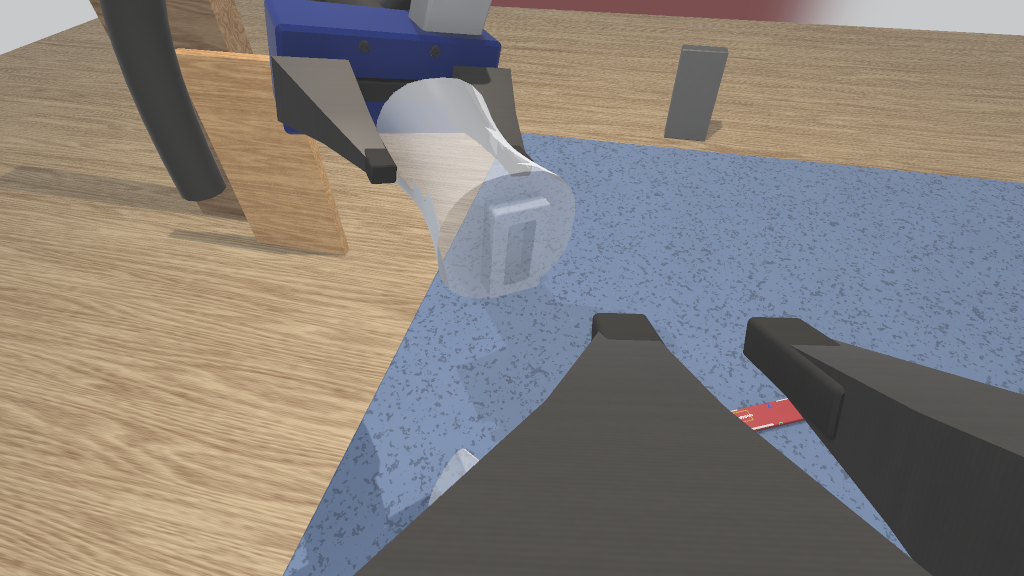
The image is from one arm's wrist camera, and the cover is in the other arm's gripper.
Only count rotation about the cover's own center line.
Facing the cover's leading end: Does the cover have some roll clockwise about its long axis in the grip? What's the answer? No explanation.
No
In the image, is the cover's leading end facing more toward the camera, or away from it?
Toward
